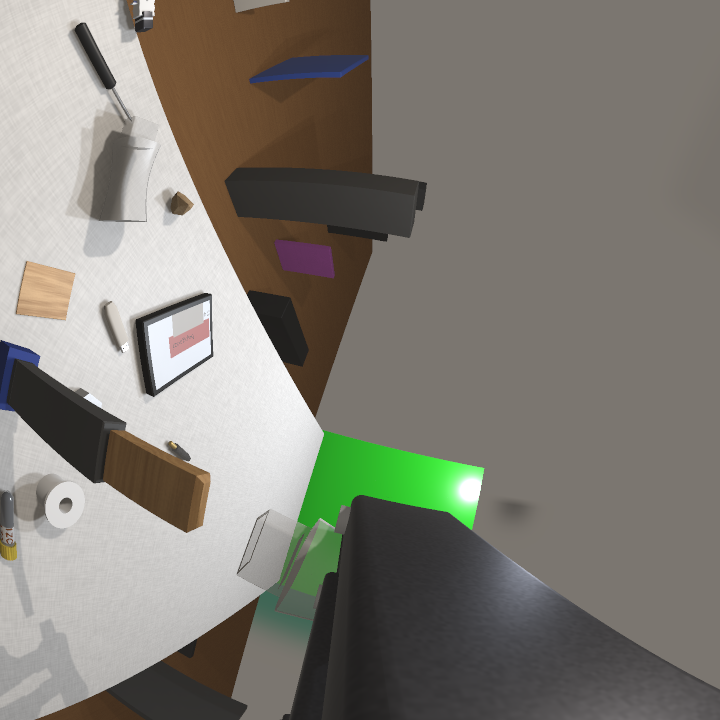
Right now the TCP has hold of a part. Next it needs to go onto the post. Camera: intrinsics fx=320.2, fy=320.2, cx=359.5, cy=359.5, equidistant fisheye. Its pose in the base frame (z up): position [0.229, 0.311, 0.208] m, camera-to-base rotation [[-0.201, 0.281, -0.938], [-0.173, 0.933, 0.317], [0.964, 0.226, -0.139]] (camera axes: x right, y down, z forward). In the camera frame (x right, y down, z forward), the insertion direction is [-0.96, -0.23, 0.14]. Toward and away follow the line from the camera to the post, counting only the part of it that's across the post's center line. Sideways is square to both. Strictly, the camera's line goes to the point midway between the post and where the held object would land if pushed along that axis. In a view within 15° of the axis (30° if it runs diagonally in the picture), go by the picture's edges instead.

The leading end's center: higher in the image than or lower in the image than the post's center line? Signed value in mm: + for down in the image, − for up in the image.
+4.3
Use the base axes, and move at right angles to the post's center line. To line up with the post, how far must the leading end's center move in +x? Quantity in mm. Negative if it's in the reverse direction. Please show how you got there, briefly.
Move down in the image ≈ -4.3 mm, along [0.82, 0.57, 0.00]
Move away from the camera ≈ -13.6 mm, along [-0.57, 0.82, 0.00]
x: -4.3 × 0.82 + -13.6 × -0.57 = 4.2 mm
Answer: +4.2
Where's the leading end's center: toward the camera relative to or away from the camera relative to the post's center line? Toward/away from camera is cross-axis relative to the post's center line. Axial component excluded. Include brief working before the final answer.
Leading end at x=253, y=541, post at x=203, y=505
Gap along the axis ≈ 14.7 mm
Pushed straight on, it lands at x=214, y=525
Its miss has a component of 18.2 px away from the camera
Scale that way ≈ 1.33 px/mm
Offset = 18.2 / 1.33 = 13.7 mm
Answer: away
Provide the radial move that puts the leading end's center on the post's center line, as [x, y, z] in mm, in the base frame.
[4.3, -13.7, 0.0]
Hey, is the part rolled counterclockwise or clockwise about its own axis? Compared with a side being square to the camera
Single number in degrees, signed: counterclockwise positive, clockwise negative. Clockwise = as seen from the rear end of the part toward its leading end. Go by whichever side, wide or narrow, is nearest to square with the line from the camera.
+29
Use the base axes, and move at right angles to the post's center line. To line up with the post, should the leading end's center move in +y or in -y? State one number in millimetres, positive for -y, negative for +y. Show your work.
Move down in the image ≈ -4.3 mm, along [0.82, 0.57, 0.00]
Move away from the camera ≈ -13.6 mm, along [-0.57, 0.82, 0.00]
y: -4.3 × 0.57 + -13.6 × 0.82 = -13.6 mm
Answer: +13.6
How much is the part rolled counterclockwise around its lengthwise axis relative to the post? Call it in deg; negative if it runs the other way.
0
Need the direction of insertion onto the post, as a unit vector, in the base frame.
[0.00, 0.00, -1.00]
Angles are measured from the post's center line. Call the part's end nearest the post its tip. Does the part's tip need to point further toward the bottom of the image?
Yes
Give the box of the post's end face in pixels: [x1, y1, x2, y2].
[196, 481, 210, 528]
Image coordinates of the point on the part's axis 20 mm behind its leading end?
x=309, y=569
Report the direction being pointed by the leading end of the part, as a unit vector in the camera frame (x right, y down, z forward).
[-0.92, -0.35, 0.15]
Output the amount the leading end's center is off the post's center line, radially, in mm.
14.3 mm
